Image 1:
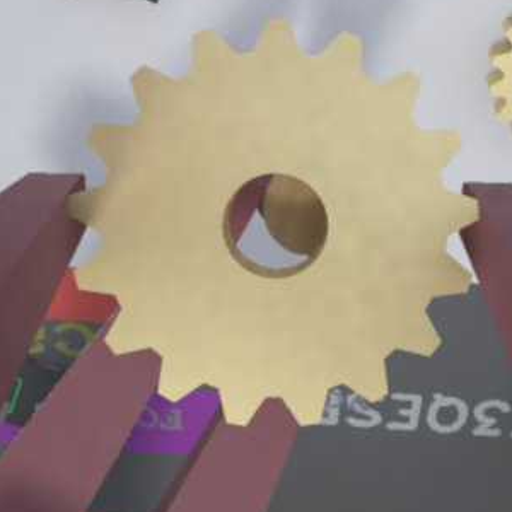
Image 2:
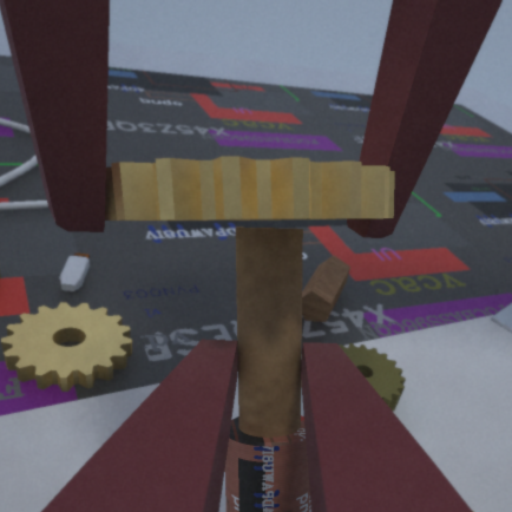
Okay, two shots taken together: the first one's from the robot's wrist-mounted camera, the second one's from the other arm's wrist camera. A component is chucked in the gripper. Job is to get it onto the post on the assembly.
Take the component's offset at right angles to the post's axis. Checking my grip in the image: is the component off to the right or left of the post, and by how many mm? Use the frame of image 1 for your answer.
Left, 5 mm
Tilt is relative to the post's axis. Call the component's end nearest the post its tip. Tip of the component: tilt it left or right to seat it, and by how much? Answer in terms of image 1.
Left by 2°
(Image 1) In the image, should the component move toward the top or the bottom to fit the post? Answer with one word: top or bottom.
top
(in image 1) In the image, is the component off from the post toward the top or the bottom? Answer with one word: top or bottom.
bottom
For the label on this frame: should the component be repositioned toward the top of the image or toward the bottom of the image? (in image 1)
Top
